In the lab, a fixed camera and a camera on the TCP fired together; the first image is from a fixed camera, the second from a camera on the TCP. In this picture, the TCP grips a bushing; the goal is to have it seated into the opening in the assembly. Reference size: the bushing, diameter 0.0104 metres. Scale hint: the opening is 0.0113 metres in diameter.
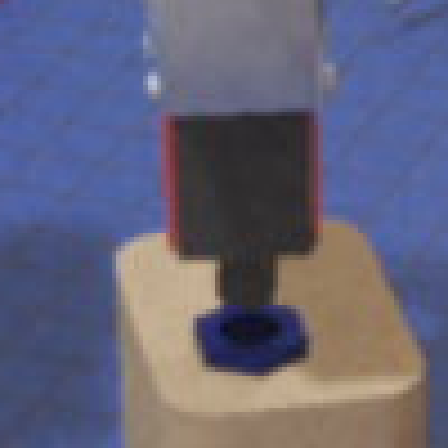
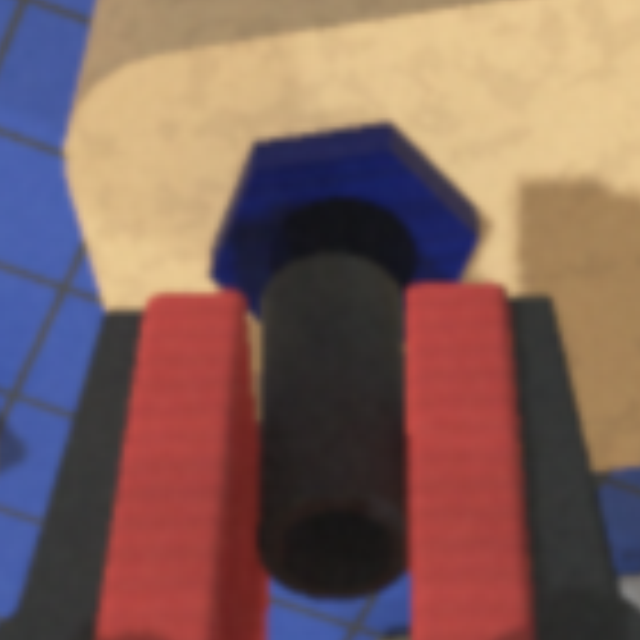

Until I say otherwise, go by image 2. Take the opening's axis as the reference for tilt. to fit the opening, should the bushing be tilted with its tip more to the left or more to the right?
right
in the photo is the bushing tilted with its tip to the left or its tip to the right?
left
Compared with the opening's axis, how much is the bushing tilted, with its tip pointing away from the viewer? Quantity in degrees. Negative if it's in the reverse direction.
-5
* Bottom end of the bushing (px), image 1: (245, 294)
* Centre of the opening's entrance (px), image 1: (249, 327)
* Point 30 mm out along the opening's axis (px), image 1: (245, 169)
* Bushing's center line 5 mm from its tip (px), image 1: (247, 267)
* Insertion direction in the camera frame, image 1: [0.05, 0.93, 0.35]
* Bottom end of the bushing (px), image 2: (331, 307)
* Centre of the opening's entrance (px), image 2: (343, 257)
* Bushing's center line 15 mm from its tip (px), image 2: (335, 461)
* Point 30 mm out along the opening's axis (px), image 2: (336, 540)
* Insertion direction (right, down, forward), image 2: [0.02, -0.47, 0.88]
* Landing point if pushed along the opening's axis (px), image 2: (333, 251)
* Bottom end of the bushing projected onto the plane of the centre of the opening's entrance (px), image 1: (246, 330)
